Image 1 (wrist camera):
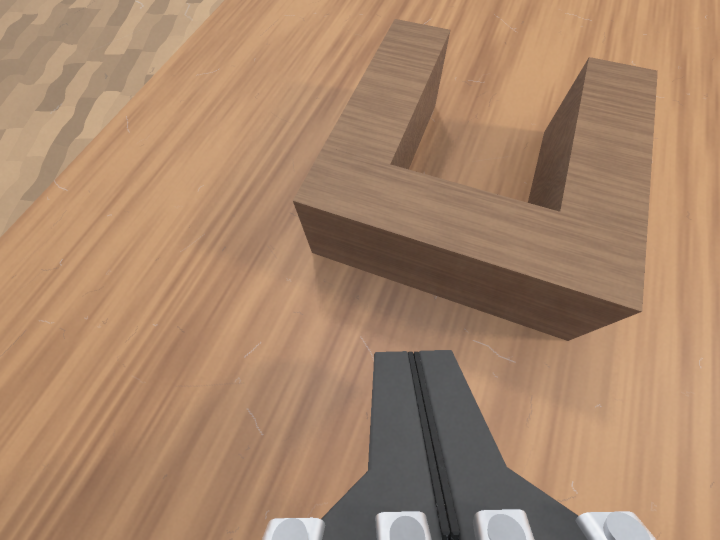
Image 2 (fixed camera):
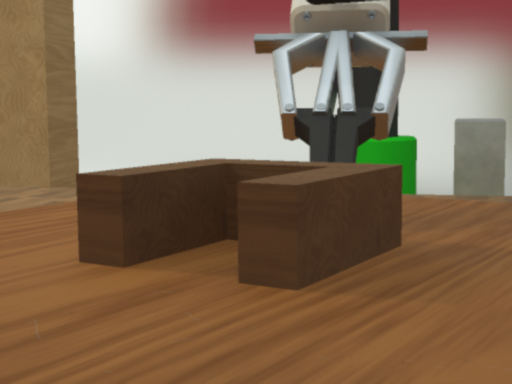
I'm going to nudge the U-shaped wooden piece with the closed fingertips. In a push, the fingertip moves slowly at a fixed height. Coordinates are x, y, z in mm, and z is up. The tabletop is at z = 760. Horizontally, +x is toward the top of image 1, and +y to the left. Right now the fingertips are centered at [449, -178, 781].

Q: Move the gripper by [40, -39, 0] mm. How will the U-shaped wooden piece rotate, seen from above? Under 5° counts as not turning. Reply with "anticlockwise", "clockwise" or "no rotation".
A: anticlockwise
